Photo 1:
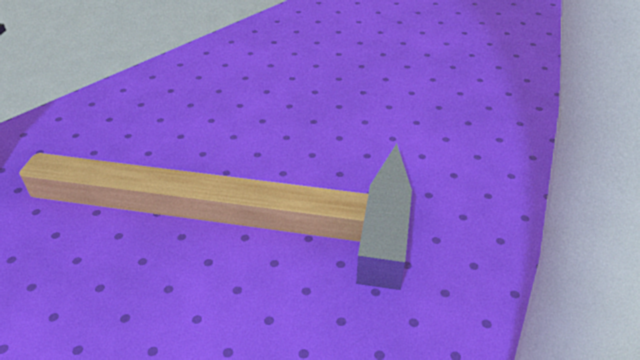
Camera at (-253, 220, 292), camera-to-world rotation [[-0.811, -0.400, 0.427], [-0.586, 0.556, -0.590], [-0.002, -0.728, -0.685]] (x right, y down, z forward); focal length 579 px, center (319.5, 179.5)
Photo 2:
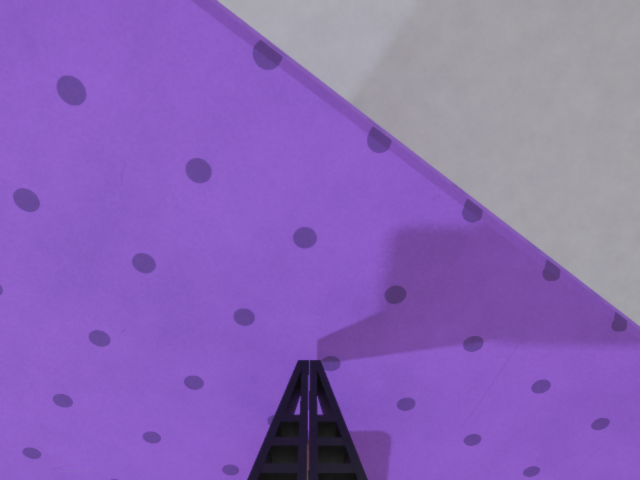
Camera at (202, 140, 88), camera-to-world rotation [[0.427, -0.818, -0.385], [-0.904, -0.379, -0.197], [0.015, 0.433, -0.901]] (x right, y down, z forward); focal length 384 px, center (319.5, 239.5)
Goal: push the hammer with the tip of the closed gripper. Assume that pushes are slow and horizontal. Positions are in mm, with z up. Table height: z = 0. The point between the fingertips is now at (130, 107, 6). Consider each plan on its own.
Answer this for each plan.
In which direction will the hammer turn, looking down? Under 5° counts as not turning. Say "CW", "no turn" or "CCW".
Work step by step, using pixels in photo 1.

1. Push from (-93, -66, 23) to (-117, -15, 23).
Center of mass: (360, 217)
Path: (372, 142) to (362, 196)
The line of the push goes through the center of mass.
That leaves almost no lever to turn it.
Answer: no turn

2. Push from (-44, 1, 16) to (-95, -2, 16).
Center of mass: (360, 217)
Path: (262, 173) to (324, 201)
Looking along the push, its line passes 3 mm right of the center of mass.
The fingertip meets that side 67° from head-on, so it slides along it, and the force ends up right of the center of mass.
That turns it counterclockwise.
Answer: CCW
